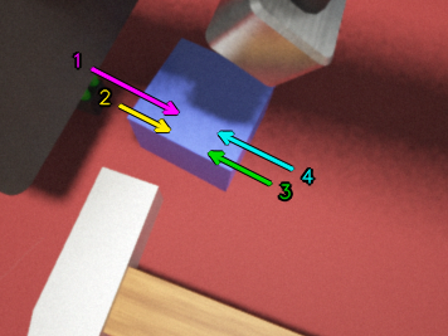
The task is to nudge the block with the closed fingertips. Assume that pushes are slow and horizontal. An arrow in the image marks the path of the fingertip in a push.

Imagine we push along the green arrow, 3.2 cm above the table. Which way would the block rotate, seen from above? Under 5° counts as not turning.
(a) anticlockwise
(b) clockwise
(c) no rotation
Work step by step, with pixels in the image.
The push goes from (269, 183) to (210, 153).
In the image, it goes mostly left.
The center of mass is at (203, 115). Projected to the push's height, it's at (204, 104).
The push's line passes below the center of mass.
Pushing left, below the center of mass, turns it clockwise.
Answer: b
